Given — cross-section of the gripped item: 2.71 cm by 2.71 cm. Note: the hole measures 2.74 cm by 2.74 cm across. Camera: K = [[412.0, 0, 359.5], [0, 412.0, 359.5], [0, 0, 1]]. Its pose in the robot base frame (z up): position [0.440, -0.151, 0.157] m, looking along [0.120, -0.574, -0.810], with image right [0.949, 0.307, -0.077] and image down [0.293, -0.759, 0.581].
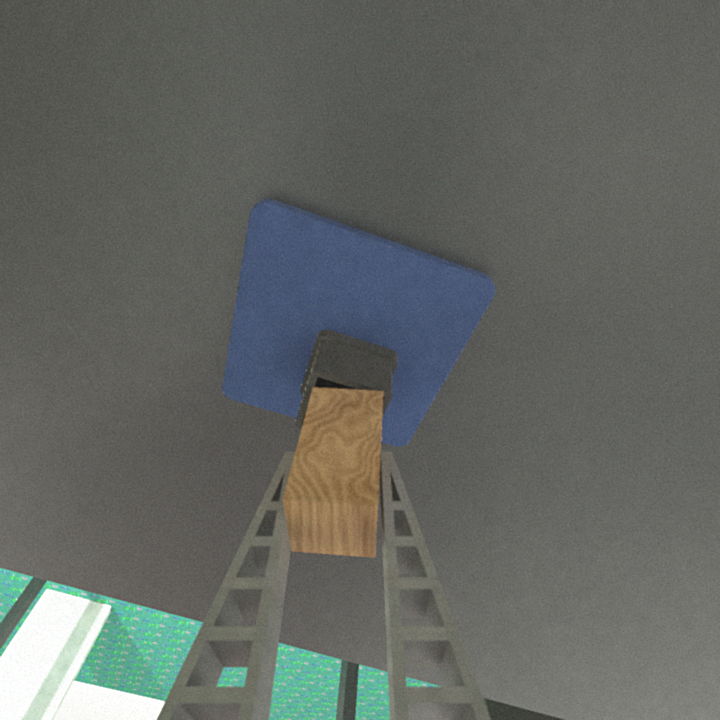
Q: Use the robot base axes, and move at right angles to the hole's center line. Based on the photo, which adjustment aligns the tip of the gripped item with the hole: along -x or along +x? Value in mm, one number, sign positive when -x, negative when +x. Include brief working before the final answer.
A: Move right ≈ -3.0 mm, along [0.98, 0.18, 0.00]
Move farther from the camera ≈ 0.6 mm, along [0.18, -0.98, 0.00]
x: -3.0 × 0.98 + 0.6 × 0.18 = -2.8 mm
Answer: 2.8

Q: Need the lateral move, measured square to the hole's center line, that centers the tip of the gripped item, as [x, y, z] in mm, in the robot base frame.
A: [-2.8, -1.1, 0.0]

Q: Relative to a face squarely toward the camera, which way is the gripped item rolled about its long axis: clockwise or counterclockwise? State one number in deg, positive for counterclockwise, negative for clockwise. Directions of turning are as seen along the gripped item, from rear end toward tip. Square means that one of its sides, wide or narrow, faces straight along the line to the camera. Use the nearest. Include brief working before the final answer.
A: Across its tip, its midline runs from [315, 413] to [382, 417]
Square to the camera, that would run from [314, 410] to [381, 420]
So it's rolled about 7° counterclockwise
Answer: 7

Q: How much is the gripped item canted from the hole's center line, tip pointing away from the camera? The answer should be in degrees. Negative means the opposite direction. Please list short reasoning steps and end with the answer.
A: Tip at [348, 415]
50 mm back along its center line: [331, 529]
If it were straight, that would be at [331, 529]
The difference has a component of 0.0 px closer to the camera
At about 1.87 px/mm, that's 0.0 / 1.87 = 0.0 mm
Its rear end leans asin(0.0 / 50) = 0° that way
Answer: 0

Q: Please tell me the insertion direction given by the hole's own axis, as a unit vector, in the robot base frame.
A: [0.00, 0.00, -1.00]

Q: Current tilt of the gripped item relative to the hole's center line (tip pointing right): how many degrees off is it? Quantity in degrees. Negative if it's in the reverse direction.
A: 0

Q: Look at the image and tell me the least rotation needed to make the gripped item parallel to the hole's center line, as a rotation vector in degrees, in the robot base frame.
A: [0, 0, 0]

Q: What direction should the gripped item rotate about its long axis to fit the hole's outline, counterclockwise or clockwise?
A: Clockwise

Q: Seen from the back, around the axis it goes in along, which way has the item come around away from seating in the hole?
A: Counterclockwise
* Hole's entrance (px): [341, 411]
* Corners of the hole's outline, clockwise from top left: [317, 376], [384, 397], [363, 442], [301, 424]
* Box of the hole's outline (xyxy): [301, 376, 384, 442]
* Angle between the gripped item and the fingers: 5°
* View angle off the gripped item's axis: 44°
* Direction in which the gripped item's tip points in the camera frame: [0.08, -0.58, 0.81]
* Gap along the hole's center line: 2.3 mm
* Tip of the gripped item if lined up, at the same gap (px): [340, 415]
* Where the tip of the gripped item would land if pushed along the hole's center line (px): [349, 411]
